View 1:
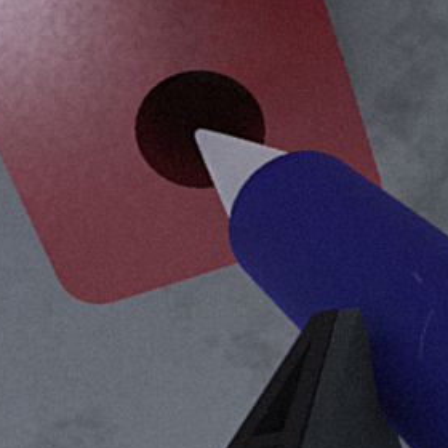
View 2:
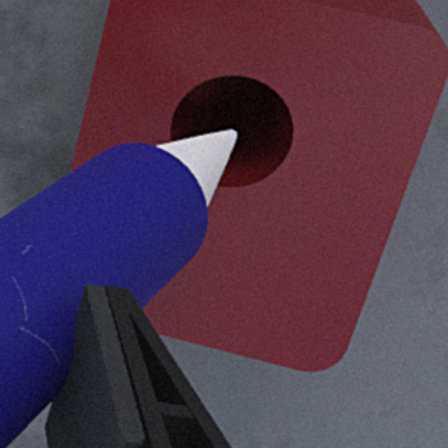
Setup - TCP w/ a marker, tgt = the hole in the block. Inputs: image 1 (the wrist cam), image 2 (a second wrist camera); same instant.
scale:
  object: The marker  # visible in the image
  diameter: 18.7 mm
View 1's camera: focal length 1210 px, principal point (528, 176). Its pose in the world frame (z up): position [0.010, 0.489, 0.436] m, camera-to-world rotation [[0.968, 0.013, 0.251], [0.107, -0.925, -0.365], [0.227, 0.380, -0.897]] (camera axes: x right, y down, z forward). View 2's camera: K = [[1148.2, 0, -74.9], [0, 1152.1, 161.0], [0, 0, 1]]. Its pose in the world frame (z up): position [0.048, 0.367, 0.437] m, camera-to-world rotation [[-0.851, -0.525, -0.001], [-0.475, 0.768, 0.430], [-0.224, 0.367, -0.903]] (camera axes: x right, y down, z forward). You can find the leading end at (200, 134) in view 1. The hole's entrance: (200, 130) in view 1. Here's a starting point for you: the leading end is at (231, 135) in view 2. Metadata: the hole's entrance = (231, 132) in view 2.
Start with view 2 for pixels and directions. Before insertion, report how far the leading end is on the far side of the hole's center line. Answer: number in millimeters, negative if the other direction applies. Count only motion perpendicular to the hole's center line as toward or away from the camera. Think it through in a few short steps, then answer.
View 2: leading end at (231, 135), hole at (231, 132)
View 1: leading end at (200, 134), hole at (200, 130)
Let g be the gap along the axis, d the offset away from view 2's camera, and s the offset to the right in view 2
s ≈ 0.1 mm
In view 2 it looks 0.5 mm out along the axis: 0.34 g + 0.94 d = 0.5
In view 1 it looks 0.7 mm out along the axis: 0.35 g - 0.73 d + 0.59 s = 0.7
Solving: g = 1.7 mm, d = -0.1 mm
So: -0.1

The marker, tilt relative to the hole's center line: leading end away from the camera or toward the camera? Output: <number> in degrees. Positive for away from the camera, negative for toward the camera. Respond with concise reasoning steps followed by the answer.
Leading end at (231, 135)
50 mm back along its center line: (118, 227)
If it were straight, that would be at (238, 273)
The difference has a component of 40.5 px toward the camera
At about 7.13 px/mm, that's 40.5 / 7.13 = 5.7 mm
Its rear end leans asin(5.7 / 50) = 7° that way, so its leading end points away from the camera
So: 7
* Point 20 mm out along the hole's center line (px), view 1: (198, 179)
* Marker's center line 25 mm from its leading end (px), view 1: (254, 181)
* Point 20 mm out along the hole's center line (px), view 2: (233, 178)
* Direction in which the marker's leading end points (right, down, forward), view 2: [0.51, -0.26, 0.82]
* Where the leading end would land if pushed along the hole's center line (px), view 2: (231, 131)
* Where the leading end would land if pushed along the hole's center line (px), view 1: (201, 131)

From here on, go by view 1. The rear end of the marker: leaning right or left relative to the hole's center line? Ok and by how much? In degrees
17 degrees right

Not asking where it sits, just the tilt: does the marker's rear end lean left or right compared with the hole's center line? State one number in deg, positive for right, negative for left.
17
